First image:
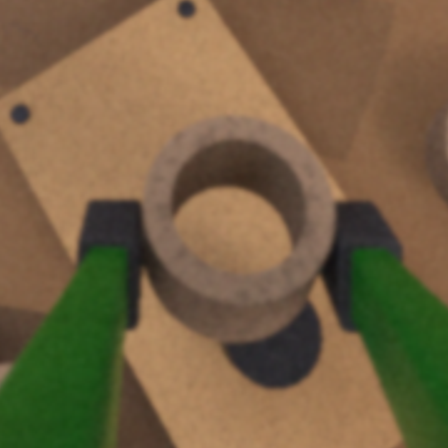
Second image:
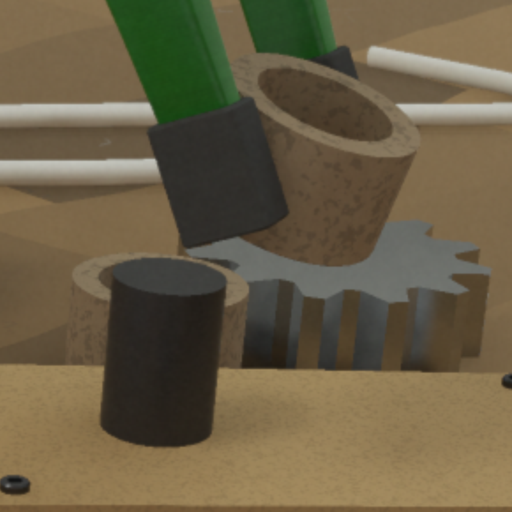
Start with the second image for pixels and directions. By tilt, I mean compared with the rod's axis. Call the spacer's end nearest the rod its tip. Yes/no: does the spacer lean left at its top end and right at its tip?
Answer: no
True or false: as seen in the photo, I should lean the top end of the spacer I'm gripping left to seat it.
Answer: True
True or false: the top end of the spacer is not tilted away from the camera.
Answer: True
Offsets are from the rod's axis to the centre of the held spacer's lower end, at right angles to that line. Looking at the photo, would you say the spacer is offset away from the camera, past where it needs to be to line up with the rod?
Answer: Yes
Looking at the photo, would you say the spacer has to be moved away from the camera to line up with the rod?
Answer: No
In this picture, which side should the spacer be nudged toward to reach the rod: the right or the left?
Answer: It should be nudged toward the left.
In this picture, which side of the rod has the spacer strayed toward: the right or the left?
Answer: It has strayed toward the right.
